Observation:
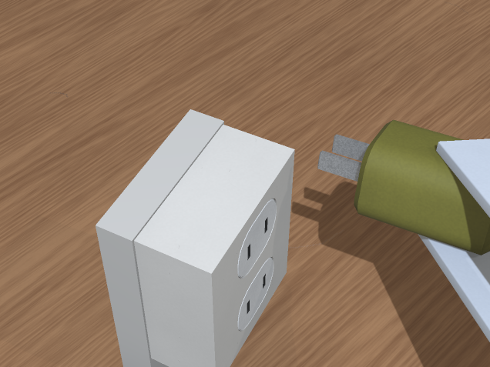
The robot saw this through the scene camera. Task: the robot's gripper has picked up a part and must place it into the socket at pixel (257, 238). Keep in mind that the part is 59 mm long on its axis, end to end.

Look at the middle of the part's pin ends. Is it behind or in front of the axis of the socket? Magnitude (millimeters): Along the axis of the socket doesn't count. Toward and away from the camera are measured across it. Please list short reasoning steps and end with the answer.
Tip at (326, 151), socket at (257, 238)
Gap along the axis ≈ 9.6 mm
Pushed straight in, it lands at (299, 141)
Its miss has a component of 5.4 px away from the viewer
Scale that way ≈ 0.81 px/mm
Offset = 5.4 / 0.81 = 6.7 mm
So: behind, 6.7 mm
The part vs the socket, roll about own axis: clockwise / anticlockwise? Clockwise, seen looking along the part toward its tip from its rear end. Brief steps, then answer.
Across its tip, its midline runs from (325, 159) to (327, 142)
Matched to the socket, that would run from (325, 157) to (326, 144)
So it's rolled about 15° clockwise
So: clockwise
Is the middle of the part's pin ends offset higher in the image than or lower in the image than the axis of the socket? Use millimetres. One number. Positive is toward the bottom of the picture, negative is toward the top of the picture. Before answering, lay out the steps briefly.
Tip at (326, 151), socket at (257, 238)
Gap along the axis ≈ 9.6 mm
Pushed straight in, it lands at (299, 141)
Its miss has a component of 105.2 px toward the top of the picture
Scale that way ≈ 3.01 px/mm
Offset = 105.2 / 3.01 = 35.0 mm
So: -35.0
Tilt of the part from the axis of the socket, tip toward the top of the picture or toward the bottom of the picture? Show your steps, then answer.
Tip at (326, 151)
30 mm back along its center line: (414, 178)
If it were straight, that would be at (413, 181)
The difference has a component of 2.6 px toward the top of the picture
At about 3.16 px/mm, that's 2.6 / 3.16 = 0.8 mm
Its rear end leans asin(0.8 / 30) = 2° that way, so its tip points toward the bottom of the picture
So: down
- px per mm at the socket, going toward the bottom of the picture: 3.0
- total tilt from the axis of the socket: 2°
